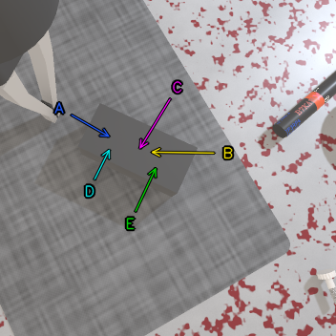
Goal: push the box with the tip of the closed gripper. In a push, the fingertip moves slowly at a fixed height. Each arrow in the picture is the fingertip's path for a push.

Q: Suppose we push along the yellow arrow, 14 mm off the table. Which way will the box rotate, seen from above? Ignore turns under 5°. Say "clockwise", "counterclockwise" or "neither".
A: neither
